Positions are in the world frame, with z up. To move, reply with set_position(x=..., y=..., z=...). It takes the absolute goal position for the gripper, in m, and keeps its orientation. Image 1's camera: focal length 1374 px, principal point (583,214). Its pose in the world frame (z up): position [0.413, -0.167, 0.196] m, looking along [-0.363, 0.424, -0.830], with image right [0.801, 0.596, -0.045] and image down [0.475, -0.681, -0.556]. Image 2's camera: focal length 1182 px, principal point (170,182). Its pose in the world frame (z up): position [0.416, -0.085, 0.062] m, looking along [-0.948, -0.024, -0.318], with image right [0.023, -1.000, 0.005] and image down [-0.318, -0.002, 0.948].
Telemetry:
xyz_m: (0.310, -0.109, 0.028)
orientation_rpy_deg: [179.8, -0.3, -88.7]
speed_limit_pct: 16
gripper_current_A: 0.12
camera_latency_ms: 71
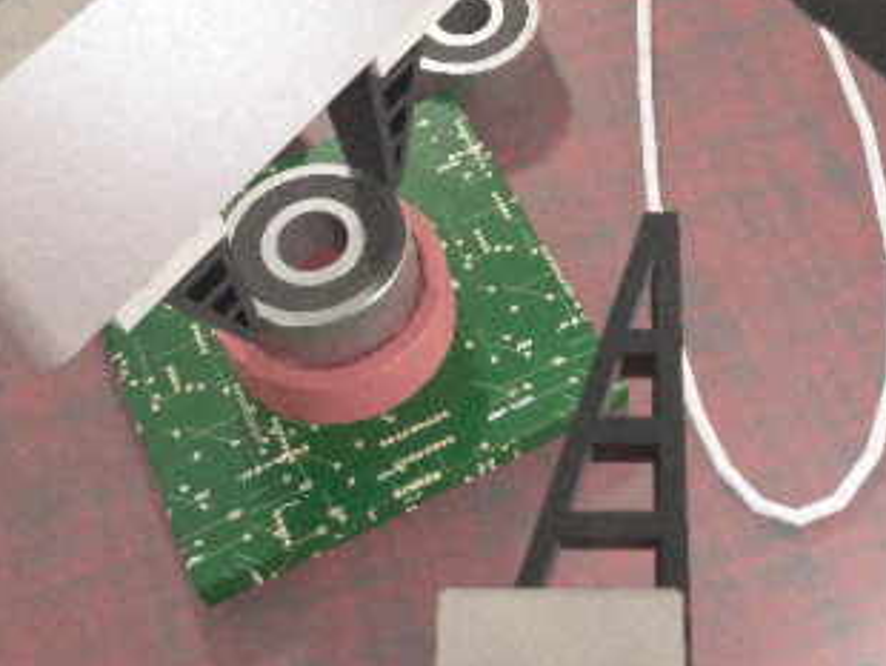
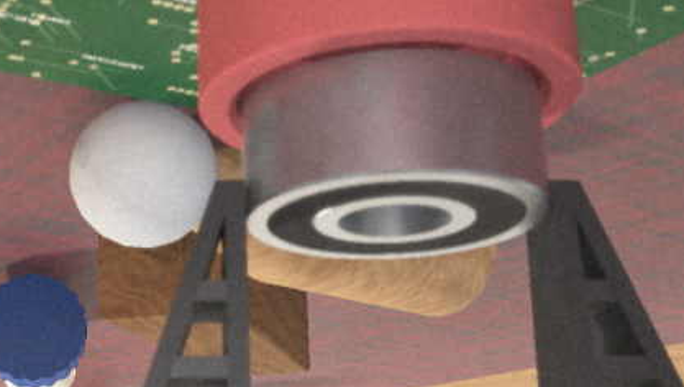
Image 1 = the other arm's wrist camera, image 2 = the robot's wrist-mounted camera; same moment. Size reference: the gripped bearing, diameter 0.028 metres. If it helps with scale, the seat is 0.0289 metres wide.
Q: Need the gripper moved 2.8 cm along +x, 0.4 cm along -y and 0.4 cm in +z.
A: set_position(x=0.338, y=-0.113, z=0.032)
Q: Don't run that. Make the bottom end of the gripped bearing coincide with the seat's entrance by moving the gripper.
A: set_position(x=0.310, y=-0.109, z=0.028)
